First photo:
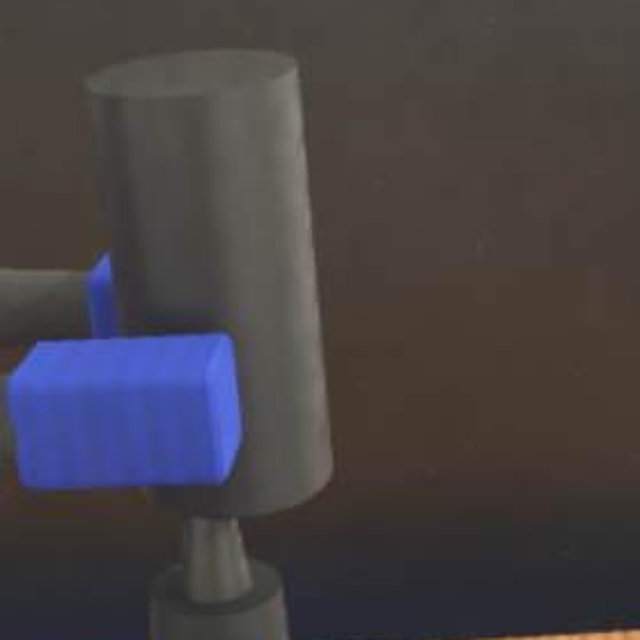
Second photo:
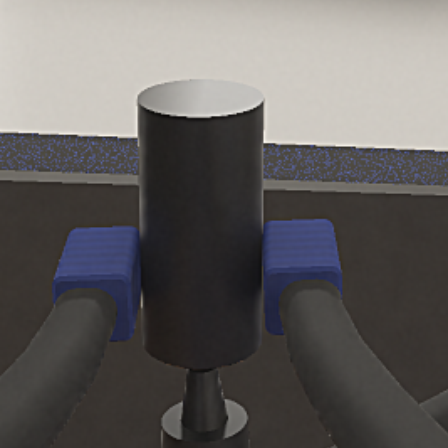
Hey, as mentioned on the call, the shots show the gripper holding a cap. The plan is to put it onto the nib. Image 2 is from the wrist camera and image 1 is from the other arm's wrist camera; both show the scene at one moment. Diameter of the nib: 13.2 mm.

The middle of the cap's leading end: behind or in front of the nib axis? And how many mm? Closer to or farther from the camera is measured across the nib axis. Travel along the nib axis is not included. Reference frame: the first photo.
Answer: in front, 0.5 mm

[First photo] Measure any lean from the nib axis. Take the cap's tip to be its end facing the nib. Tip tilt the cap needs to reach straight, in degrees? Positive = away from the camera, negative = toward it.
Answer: -2°

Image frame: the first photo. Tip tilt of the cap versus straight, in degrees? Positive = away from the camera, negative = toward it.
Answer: +2°

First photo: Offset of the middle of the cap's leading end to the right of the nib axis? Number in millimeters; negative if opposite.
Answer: 2.7

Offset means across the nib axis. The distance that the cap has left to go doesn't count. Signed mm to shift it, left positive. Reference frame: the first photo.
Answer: 2.7 mm
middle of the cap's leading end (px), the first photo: (237, 477)
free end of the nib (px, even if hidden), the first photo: (209, 504)
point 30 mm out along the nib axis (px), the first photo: (182, 165)
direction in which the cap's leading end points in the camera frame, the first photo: [0.08, 0.90, 0.43]
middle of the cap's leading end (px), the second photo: (202, 339)
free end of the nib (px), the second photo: (202, 365)
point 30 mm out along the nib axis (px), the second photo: (192, 157)
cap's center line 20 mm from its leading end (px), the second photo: (201, 205)
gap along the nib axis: 2.5 mm
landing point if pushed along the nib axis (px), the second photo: (203, 356)
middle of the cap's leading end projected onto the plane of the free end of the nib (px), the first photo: (239, 504)
